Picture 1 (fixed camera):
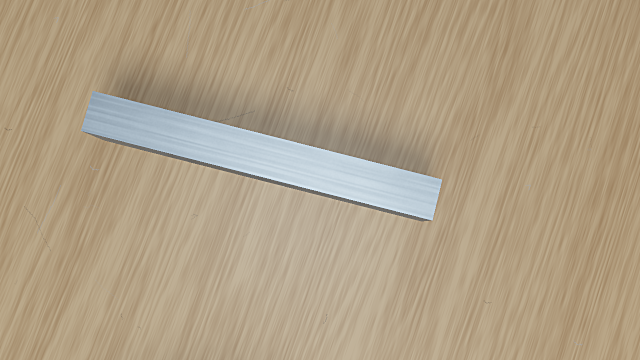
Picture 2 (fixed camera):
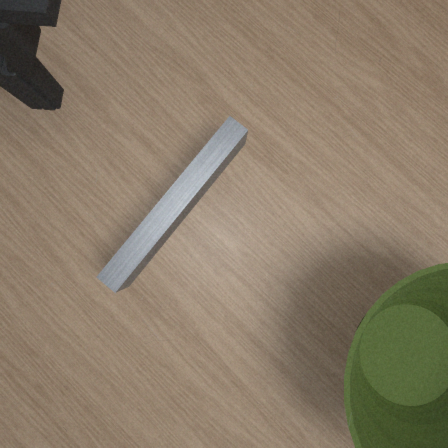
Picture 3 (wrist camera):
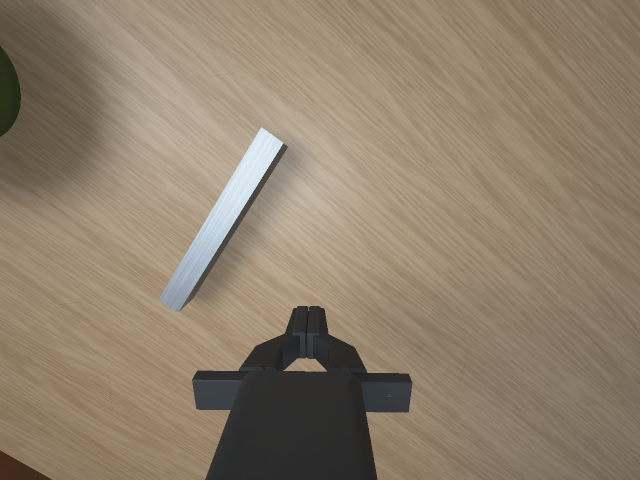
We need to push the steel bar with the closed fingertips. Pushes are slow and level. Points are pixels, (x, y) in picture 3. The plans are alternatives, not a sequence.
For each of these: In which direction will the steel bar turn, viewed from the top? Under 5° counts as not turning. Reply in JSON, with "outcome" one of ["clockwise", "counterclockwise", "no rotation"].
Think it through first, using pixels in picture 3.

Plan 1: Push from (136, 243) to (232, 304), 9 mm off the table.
Center of mass: (222, 224)
Looking along the push, its line passes 56 mm right of the center of mass.
Pushing on the right turns it counterclockwise.
Answer: {"outcome": "counterclockwise"}

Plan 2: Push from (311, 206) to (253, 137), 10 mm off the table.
Center of mass: (222, 224)
Looking along the push, its line passes 62 mm right of the center of mass.
Pushing on the right turns it counterclockwise.
Answer: {"outcome": "counterclockwise"}

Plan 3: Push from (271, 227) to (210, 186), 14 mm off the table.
Center of mass: (222, 224)
Looking along the push, its line passes 20 mm right of the center of mass.
Pushing on the right turns it counterclockwise.
Answer: {"outcome": "counterclockwise"}
